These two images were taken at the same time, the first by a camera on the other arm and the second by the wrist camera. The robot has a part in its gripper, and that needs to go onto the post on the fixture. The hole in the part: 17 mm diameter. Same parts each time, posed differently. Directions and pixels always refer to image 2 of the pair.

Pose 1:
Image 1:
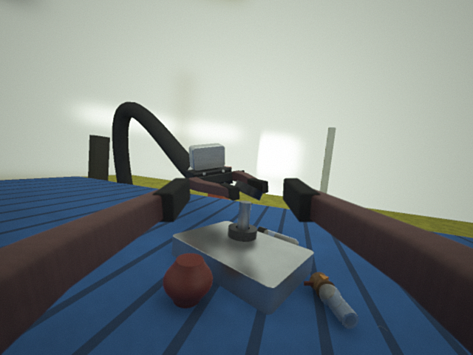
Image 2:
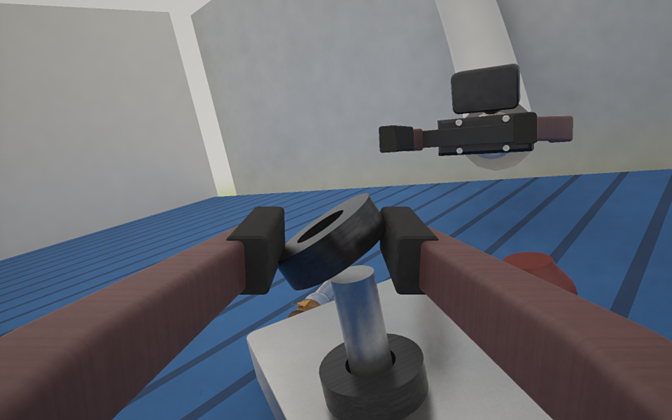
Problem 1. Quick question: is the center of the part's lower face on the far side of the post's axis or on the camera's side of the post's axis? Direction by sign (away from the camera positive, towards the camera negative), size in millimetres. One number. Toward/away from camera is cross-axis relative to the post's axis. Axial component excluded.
-4
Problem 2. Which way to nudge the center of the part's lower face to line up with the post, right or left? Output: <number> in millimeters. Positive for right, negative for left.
2
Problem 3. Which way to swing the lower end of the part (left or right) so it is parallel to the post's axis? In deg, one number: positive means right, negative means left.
-22
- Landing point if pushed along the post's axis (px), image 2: (345, 279)
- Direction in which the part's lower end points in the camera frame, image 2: [0.56, 0.82, 0.13]

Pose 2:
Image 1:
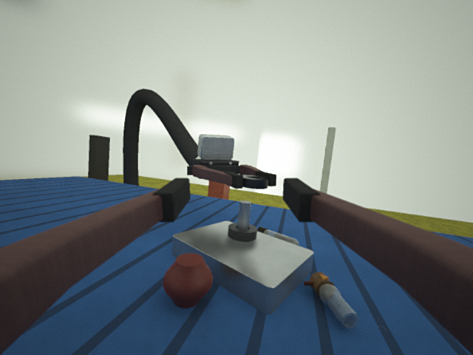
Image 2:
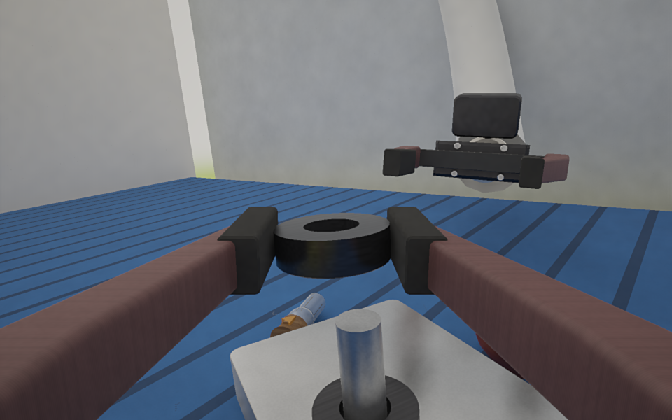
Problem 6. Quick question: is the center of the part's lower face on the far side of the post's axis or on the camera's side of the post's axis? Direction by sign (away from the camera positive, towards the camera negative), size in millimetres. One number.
3
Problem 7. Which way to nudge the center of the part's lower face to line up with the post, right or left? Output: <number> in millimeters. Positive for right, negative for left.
6
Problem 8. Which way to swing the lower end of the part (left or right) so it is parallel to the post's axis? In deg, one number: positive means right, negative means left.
1
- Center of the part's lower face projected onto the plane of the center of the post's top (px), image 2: (338, 316)
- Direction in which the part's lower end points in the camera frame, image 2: [0.06, 0.98, 0.18]
